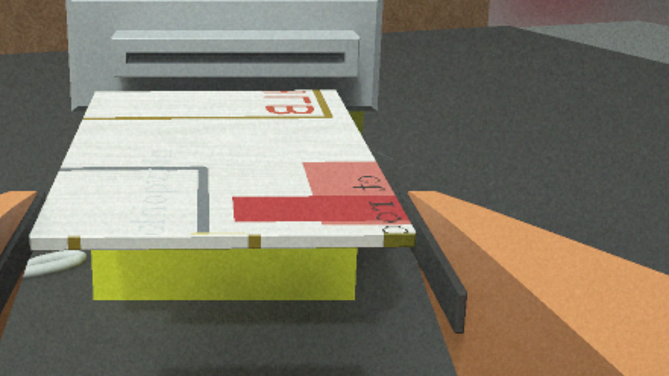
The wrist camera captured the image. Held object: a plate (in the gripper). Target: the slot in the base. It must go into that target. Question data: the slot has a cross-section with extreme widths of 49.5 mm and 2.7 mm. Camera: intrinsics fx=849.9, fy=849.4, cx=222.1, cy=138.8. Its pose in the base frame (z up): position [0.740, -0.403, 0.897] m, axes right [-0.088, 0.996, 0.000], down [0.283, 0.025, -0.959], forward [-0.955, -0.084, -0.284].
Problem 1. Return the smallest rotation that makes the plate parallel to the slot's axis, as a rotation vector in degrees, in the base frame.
[0, -2, -1]

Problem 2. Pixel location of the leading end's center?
[215, 95]

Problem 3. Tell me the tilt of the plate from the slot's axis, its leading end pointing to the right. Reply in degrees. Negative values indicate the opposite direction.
-1.2

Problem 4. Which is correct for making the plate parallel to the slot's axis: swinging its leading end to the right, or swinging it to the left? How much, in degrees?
Right, 1.2 degrees

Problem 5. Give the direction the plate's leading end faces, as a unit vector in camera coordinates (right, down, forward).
[-0.02, -0.32, 0.95]

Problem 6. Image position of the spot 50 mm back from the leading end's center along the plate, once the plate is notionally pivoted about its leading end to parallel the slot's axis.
[213, 175]

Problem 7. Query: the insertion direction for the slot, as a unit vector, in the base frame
[-1.00, -0.09, 0.00]

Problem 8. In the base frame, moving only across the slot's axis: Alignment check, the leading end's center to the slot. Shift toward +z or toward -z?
+z

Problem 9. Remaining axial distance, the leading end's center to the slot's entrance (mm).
Unclear from nearly end-on: probably 12 to 33 mm. A side view would settle it.

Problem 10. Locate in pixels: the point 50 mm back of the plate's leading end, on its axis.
[220, 186]

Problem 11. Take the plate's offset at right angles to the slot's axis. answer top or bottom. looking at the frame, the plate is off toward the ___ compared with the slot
bottom

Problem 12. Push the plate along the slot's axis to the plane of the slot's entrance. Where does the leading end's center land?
[216, 73]

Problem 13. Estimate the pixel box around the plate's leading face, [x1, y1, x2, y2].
[95, 90, 335, 101]

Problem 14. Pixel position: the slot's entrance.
[235, 58]

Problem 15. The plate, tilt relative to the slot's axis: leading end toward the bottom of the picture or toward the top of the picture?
Up

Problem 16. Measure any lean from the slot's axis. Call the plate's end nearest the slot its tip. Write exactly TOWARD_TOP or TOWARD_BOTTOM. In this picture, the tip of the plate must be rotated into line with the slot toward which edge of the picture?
TOWARD_BOTTOM

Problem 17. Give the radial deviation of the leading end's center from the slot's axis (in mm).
6 mm

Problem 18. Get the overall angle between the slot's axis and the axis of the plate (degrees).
2.3 degrees
